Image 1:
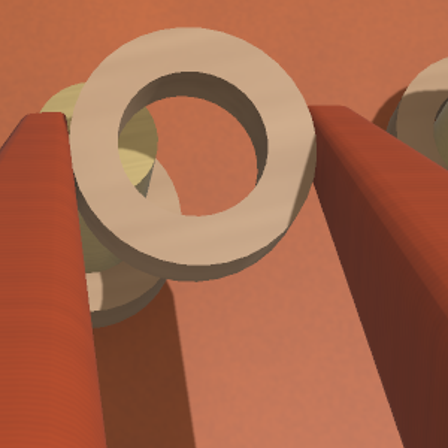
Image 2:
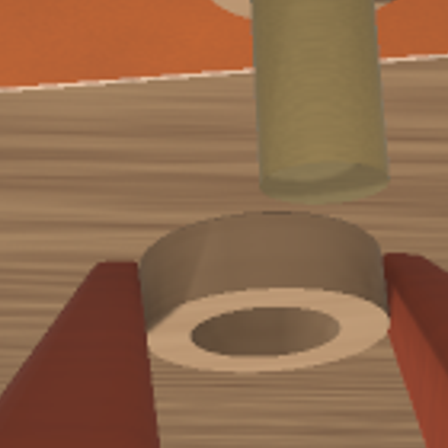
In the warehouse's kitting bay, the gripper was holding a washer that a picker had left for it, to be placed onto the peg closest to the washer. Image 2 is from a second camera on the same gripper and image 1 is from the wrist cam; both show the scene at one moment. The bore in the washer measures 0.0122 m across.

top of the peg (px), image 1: (95, 138)
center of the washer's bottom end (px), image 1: (185, 164)
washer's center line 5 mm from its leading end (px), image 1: (190, 147)
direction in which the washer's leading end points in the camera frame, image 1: [0.02, 0.42, 0.91]
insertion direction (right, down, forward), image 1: [0.00, 0.51, 0.86]
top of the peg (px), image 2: (324, 183)
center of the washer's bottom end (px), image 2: (258, 259)
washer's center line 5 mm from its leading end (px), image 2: (263, 316)
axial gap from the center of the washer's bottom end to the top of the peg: 8.7 mm
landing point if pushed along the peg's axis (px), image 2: (253, 160)
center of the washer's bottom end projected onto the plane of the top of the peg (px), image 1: (175, 201)

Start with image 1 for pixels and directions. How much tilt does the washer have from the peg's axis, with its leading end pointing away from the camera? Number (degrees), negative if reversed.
6

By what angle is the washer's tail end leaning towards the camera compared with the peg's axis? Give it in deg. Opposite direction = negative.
6

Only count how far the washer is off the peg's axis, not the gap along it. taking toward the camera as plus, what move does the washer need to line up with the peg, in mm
-4.3 mm

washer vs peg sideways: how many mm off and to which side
8.2 mm, right
